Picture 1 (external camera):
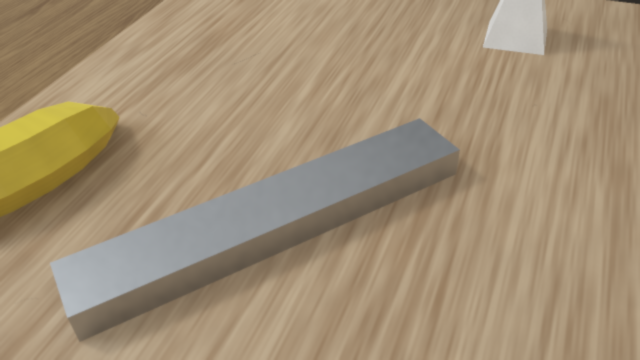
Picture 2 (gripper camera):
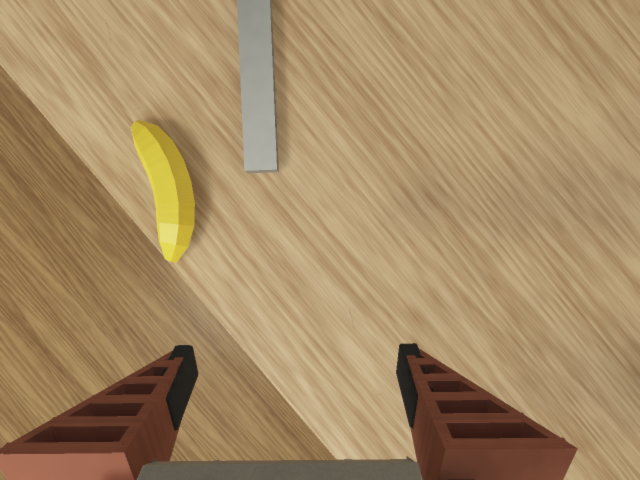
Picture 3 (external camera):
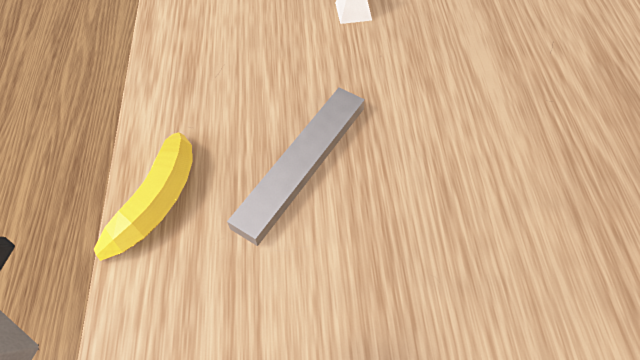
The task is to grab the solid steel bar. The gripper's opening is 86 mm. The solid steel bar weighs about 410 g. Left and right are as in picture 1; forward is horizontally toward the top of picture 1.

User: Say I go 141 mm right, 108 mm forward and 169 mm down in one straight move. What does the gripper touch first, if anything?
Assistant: The table
